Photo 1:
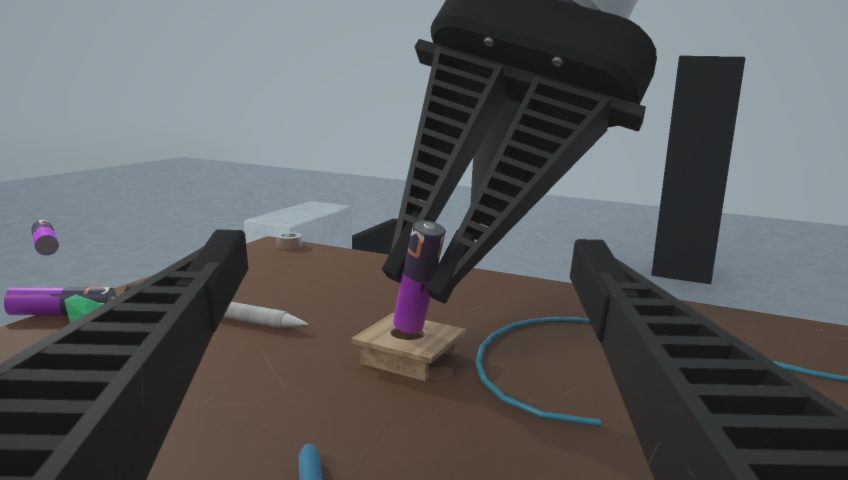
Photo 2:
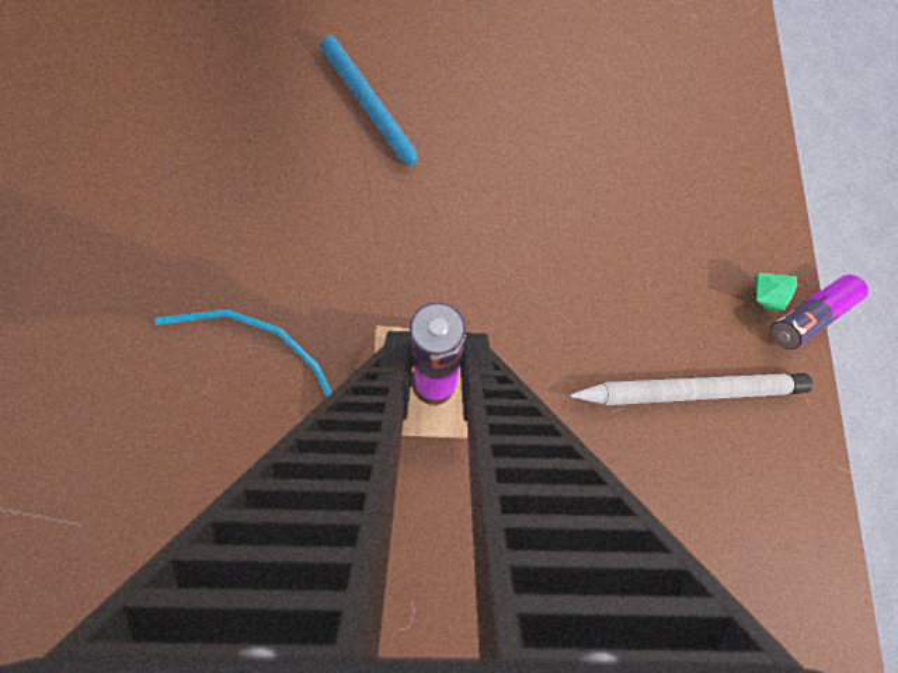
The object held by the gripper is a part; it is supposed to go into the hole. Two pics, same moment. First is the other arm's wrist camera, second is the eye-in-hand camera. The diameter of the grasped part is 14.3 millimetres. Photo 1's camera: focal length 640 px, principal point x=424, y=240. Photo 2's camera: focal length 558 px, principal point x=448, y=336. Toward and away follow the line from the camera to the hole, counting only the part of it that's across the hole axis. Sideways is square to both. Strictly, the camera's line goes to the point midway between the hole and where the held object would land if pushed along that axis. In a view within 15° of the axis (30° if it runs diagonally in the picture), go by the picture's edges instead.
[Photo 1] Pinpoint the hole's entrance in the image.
x=408, y=332
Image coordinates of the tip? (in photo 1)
x=408, y=324
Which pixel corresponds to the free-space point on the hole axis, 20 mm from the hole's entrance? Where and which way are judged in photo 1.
x=409, y=291
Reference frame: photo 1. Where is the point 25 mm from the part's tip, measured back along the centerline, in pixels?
x=418, y=277
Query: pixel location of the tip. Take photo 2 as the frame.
x=436, y=379
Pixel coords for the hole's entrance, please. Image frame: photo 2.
x=433, y=382
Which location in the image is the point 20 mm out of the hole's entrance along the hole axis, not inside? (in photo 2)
x=448, y=373
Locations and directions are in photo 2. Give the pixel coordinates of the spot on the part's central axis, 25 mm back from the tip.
x=436, y=357
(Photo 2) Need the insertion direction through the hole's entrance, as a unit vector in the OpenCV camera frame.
[-0.26, 0.21, 0.94]
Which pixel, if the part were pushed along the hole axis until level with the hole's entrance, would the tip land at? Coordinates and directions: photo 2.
x=433, y=381
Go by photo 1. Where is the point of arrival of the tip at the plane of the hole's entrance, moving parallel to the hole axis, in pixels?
x=407, y=332
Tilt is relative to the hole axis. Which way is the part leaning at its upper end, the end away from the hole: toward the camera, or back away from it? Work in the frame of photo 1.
Toward the camera
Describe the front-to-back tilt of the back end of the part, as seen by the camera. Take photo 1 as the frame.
Leaning toward the camera
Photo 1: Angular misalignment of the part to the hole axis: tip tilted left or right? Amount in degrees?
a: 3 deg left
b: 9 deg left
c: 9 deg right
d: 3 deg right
b
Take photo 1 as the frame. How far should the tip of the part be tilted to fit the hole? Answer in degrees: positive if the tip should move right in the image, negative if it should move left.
+9°
